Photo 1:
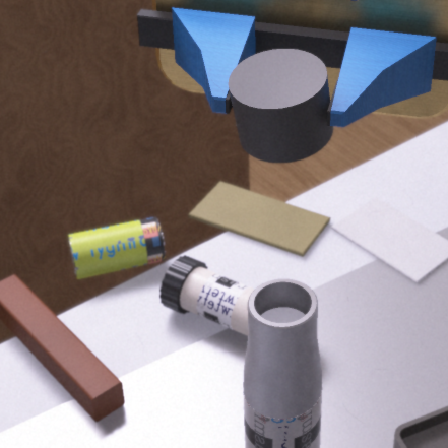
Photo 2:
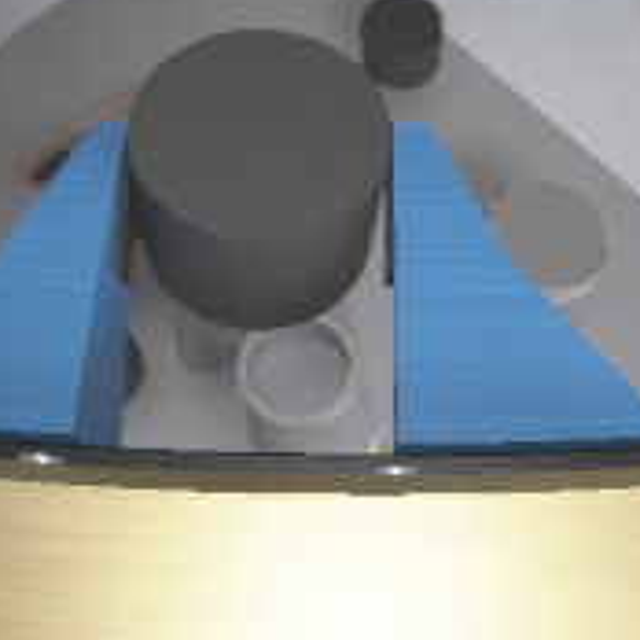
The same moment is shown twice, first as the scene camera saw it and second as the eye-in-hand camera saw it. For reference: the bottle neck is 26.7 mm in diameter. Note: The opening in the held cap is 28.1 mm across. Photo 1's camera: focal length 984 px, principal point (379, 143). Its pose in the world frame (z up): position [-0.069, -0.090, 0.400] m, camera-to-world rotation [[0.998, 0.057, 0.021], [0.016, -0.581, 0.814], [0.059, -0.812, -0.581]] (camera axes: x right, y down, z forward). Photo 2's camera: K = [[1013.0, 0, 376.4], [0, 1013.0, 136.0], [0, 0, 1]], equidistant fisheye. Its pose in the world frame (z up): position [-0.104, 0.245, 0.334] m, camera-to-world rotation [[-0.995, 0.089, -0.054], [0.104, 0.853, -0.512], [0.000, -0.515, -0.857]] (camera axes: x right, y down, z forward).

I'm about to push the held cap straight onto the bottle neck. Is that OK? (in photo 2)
Not yet. Swing the held cap's rear end 8 degrees left and 5 degrees to the near side, pivoting on its bottom. Shift the held cap 1 mm right and 4 mm to the far side. Then push it straight on.

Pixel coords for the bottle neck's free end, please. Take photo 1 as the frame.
(282, 302)

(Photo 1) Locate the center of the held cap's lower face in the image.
(286, 132)

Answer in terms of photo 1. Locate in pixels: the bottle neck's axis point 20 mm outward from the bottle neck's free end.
(282, 263)

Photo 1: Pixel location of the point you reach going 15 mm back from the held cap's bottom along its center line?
(280, 97)

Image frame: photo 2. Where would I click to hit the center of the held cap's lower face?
(257, 227)

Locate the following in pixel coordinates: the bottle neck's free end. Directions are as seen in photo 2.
(298, 366)

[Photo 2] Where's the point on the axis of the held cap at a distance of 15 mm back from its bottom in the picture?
(258, 165)

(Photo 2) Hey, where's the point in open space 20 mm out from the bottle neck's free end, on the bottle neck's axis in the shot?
(291, 334)

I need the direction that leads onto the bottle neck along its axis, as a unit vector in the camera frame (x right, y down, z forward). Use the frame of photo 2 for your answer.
[0.00, 0.51, 0.86]

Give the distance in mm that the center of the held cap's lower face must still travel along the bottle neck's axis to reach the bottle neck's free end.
76 mm

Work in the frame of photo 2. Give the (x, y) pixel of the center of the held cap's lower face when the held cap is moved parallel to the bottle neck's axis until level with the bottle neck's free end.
(296, 386)

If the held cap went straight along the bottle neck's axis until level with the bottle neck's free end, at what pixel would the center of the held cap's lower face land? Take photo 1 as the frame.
(285, 294)
